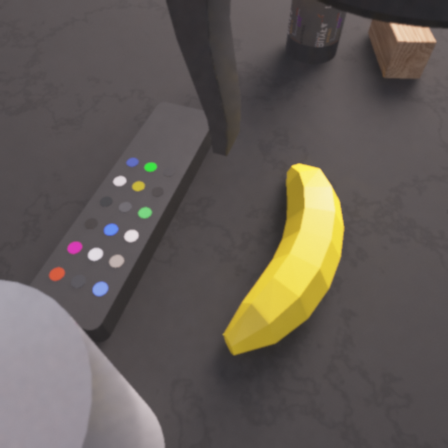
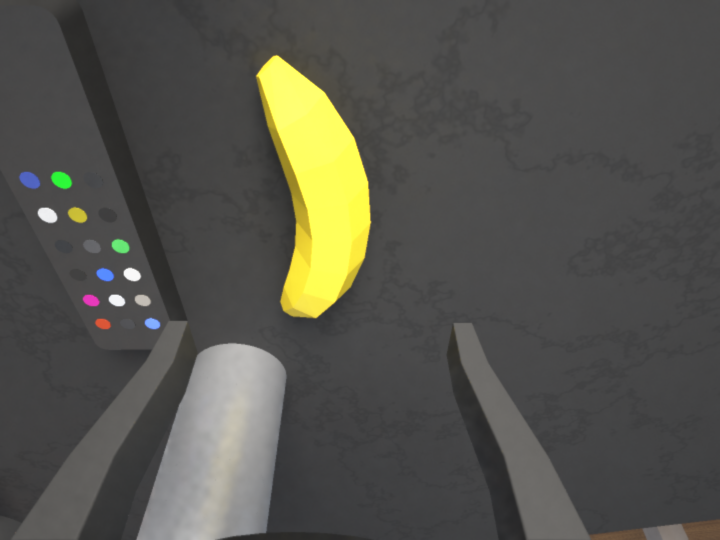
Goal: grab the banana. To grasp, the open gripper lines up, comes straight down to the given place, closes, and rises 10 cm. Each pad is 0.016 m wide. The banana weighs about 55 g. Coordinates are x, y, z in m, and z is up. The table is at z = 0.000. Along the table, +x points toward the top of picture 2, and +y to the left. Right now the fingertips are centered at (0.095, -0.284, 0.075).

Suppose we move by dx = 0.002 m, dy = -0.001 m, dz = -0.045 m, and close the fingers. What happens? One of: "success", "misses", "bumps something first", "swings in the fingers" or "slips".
misses
